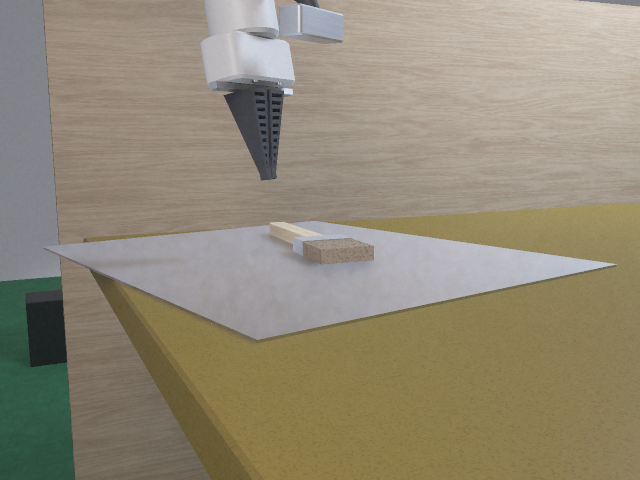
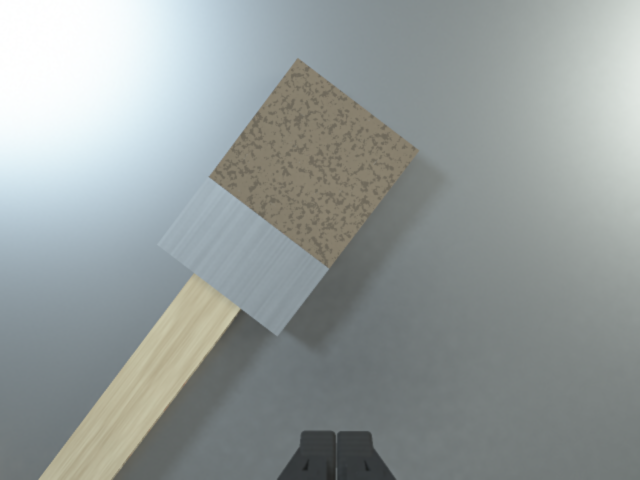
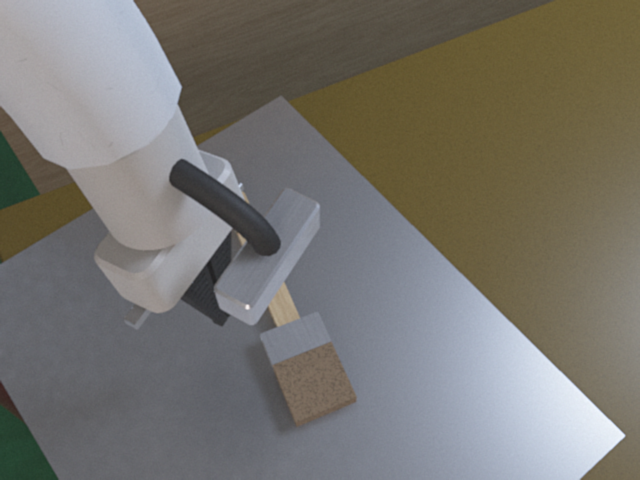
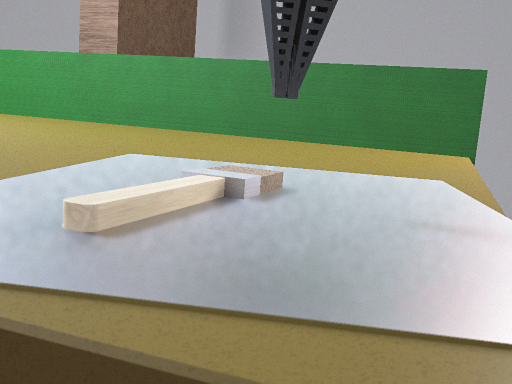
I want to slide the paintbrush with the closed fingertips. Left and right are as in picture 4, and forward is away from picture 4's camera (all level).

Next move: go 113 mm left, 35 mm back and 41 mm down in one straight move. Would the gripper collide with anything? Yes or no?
No
